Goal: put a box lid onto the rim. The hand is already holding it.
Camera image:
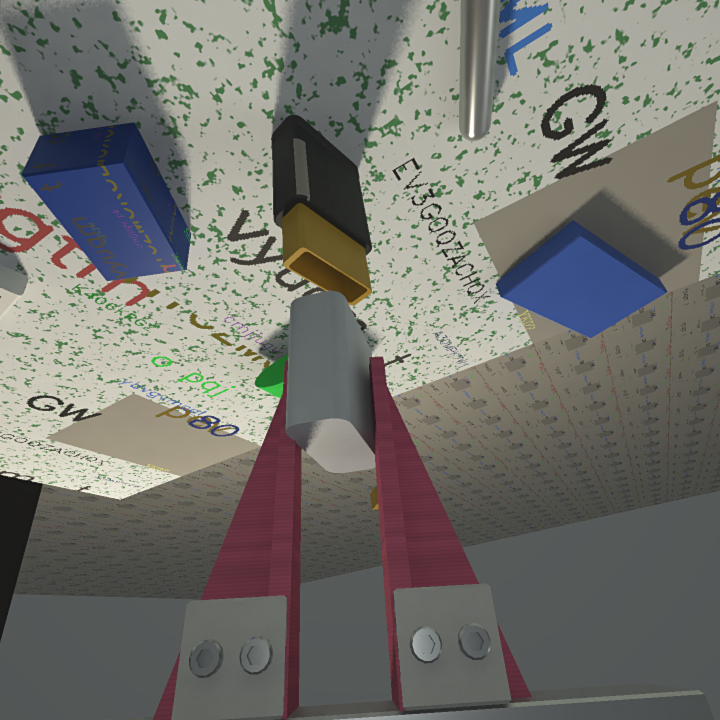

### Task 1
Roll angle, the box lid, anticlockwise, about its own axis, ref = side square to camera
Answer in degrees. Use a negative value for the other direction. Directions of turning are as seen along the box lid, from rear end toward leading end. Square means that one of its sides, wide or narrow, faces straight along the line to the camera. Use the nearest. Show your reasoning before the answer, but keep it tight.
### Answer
Across its leading end, its midline runs from (309, 336) to (359, 325)
Square to the camera, that would run from (307, 331) to (360, 330)
So it's rolled about 18° anticlockwise
=> +18

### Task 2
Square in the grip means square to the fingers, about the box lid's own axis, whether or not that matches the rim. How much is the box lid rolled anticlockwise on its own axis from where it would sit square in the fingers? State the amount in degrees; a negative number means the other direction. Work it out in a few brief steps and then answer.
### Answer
Across its leading end, its midline runs from (309, 336) to (359, 325)
Square in the fingers, that would run from (307, 331) to (360, 329)
So it's rolled about 16° anticlockwise
=> +16

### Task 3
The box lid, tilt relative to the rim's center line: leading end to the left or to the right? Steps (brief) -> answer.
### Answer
Leading end at (334, 330)
30 mm back along its center line: (337, 436)
If it were straight, that would be at (345, 434)
The difference has a component of 8.2 px to the left
At about 4.35 px/mm, that's 8.2 / 4.35 = 1.9 mm
Its rear end leans asin(1.9 / 30) = 4° that way, so its leading end points to the right
=> Right

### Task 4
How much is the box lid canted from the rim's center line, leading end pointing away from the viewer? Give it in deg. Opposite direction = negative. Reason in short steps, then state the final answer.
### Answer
If it were straight, the box lid would be seen about 53° from end-on
It's seen about 54° from end-on
Its rear end leans 54 - 53 = 1° away from the viewer, so its leading end points toward the viewer
=> -1

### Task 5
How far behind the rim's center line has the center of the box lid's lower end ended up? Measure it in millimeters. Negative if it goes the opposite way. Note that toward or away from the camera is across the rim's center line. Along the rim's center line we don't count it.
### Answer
+5.5

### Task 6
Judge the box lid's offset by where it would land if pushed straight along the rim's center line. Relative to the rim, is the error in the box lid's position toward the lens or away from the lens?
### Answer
Away from the lens

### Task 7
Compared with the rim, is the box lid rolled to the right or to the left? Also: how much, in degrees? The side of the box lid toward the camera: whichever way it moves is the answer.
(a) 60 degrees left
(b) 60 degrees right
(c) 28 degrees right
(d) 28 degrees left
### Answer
c

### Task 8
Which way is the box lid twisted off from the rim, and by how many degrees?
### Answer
Clockwise, 28°
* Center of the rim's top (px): (330, 279)
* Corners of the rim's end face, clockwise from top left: (281, 265), (302, 245), (373, 291), (352, 306)
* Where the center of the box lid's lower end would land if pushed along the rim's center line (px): (330, 292)
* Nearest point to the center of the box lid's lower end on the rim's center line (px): (334, 317)
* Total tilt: 4 degrees
